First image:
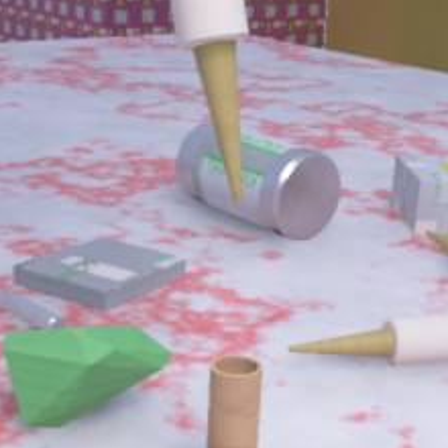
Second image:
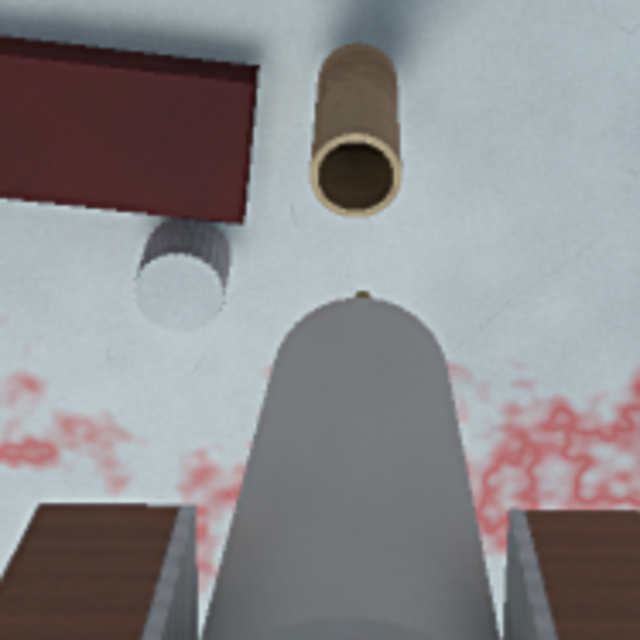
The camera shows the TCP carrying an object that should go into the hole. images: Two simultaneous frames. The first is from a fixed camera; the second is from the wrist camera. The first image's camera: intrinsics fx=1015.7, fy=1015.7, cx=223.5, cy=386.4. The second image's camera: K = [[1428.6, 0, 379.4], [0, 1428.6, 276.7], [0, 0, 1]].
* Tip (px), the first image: (238, 201)
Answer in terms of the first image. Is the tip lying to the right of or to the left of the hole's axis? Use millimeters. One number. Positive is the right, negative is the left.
-1.6
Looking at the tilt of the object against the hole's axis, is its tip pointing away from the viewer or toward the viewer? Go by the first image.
Toward
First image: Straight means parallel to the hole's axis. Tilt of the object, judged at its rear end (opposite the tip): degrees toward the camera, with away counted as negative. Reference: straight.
-12.8°
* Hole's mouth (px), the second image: (355, 176)
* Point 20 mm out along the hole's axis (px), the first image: (239, 300)
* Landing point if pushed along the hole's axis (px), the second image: (364, 155)
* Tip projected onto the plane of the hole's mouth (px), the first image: (231, 360)
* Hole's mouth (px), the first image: (236, 365)
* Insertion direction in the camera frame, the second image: [-0.01, -0.48, 0.88]
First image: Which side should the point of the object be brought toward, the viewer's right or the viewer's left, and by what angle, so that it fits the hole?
The viewer's left, 11.9°
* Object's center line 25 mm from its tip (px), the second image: (361, 344)
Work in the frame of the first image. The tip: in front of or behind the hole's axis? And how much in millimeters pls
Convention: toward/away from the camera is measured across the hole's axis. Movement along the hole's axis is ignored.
3.8 mm behind
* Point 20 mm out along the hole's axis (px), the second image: (354, 232)
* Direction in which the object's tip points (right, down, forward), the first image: [0.16, 0.96, 0.22]
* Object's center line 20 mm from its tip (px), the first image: (226, 126)
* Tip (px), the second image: (363, 298)
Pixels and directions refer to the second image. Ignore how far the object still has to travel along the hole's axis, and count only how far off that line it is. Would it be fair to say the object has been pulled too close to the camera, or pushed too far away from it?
pulled
